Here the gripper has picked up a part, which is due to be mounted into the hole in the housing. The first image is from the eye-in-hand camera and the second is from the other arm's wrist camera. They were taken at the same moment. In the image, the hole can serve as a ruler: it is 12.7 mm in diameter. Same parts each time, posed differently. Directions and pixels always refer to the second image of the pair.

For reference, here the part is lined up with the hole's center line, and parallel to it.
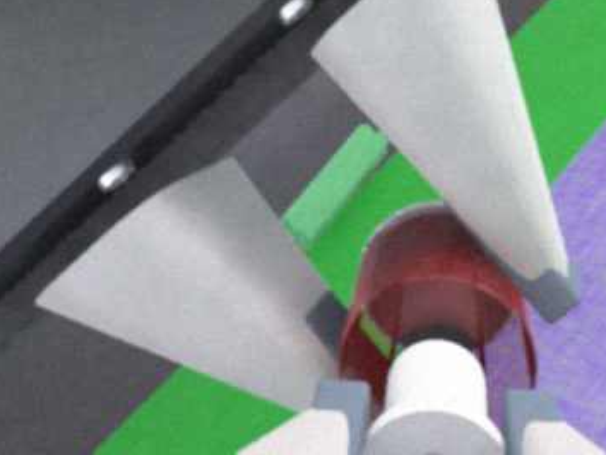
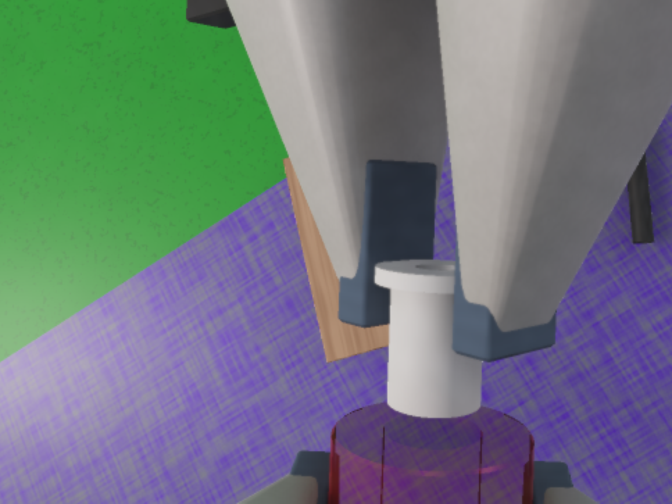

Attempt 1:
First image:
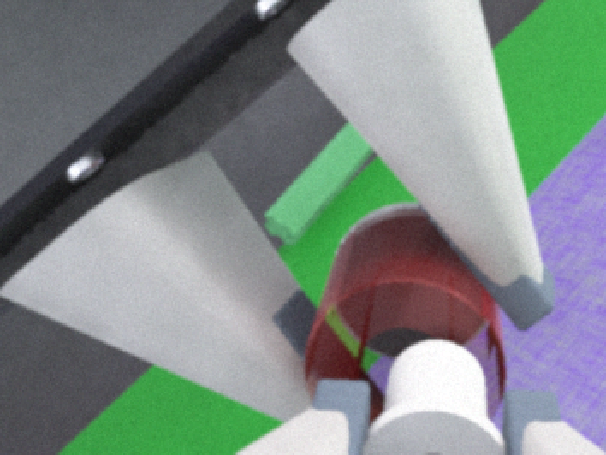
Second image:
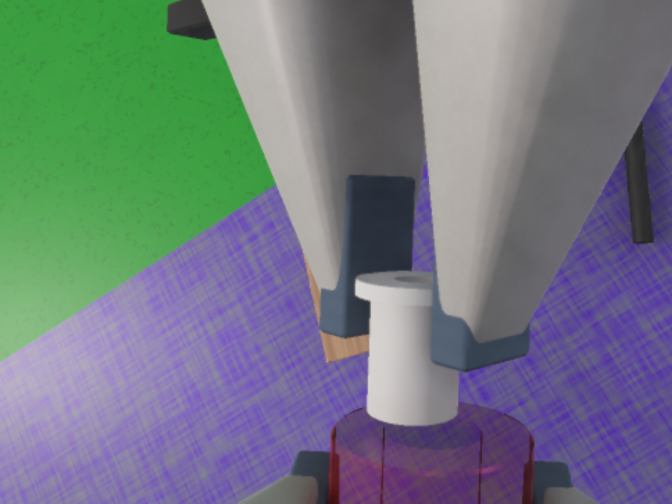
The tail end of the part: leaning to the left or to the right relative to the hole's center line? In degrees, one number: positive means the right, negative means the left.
0.0
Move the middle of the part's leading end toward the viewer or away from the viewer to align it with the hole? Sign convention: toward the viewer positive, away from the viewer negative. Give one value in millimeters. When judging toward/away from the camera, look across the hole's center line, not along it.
3.0
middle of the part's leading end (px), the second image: [412, 409]
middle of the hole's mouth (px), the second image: [432, 430]
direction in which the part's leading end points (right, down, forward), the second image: [-0.04, 1.00, -0.01]

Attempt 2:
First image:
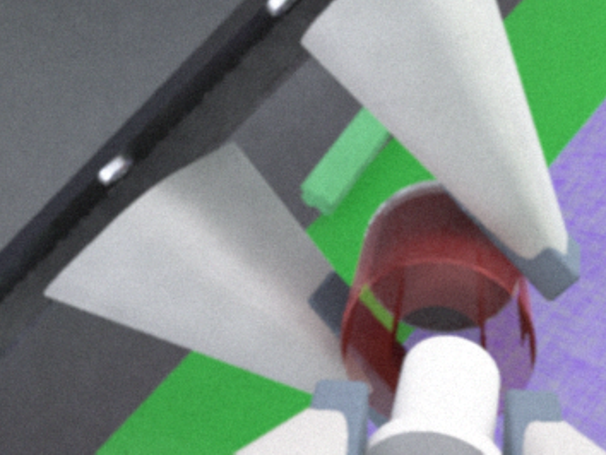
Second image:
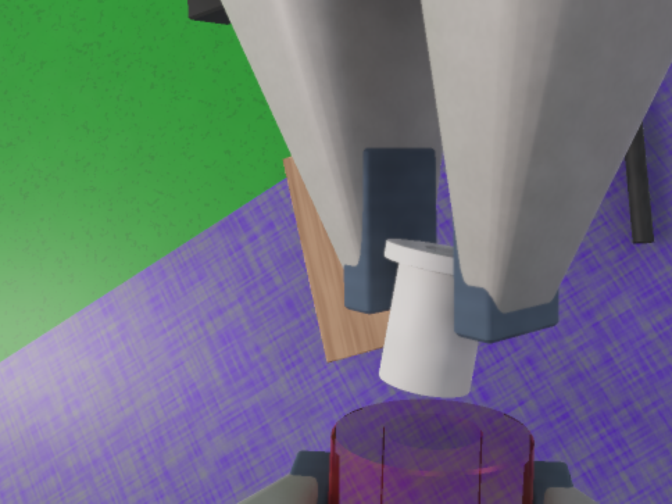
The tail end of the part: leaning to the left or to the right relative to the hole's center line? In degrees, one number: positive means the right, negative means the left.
8.3
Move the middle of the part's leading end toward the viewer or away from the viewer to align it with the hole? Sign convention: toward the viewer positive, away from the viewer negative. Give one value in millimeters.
1.3
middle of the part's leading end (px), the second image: [424, 381]
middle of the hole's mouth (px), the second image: [432, 430]
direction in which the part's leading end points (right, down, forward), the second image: [-0.18, 0.98, -0.02]

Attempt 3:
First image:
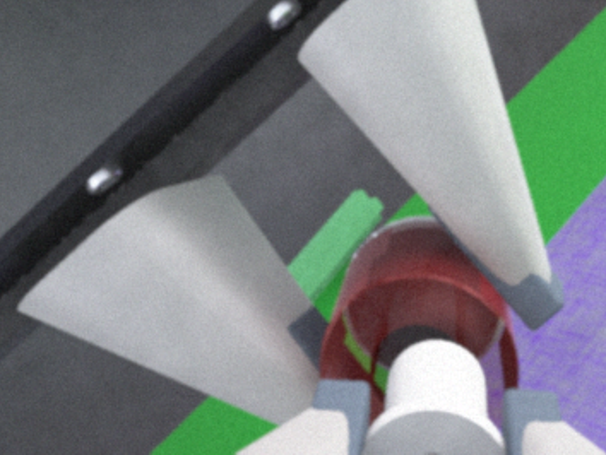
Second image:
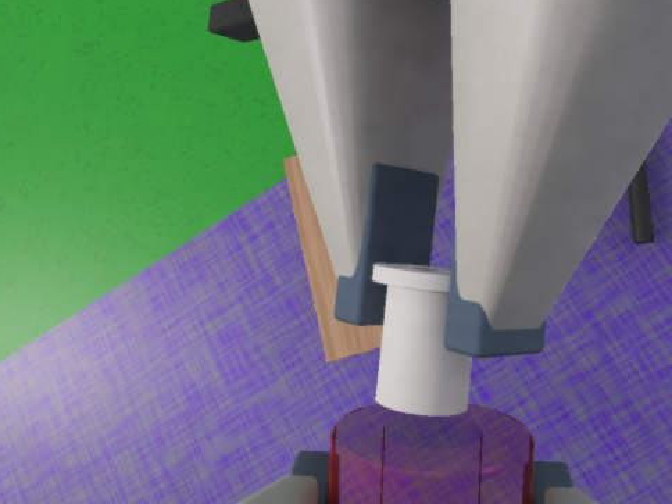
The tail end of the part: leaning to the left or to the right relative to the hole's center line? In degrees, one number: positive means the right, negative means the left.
3.9
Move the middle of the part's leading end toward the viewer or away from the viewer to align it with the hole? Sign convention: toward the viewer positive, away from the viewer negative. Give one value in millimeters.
1.7
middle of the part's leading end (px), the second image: [421, 402]
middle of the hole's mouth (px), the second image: [432, 430]
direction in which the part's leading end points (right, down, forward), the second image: [-0.10, 0.99, -0.08]
